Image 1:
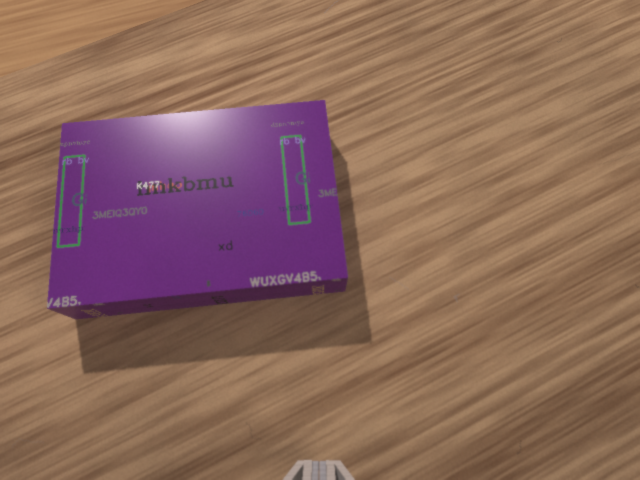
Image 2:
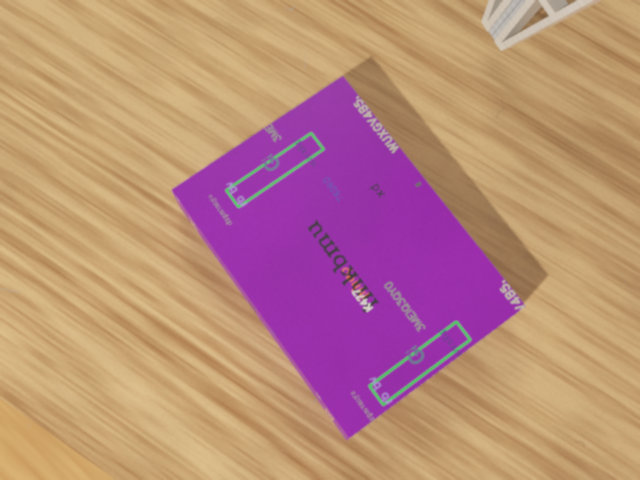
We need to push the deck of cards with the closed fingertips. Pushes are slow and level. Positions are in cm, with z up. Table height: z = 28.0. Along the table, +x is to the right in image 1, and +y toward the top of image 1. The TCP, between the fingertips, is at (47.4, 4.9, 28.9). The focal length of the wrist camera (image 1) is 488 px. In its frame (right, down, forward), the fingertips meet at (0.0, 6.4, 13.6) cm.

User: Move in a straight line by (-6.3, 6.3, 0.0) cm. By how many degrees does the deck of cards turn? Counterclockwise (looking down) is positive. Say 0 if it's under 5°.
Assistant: -24

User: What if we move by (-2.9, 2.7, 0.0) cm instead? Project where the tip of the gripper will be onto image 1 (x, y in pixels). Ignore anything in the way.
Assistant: (221, 368)

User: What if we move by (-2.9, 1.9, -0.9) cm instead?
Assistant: (225, 397)

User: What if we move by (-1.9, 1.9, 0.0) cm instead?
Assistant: (252, 397)

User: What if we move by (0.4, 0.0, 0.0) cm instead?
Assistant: (334, 468)
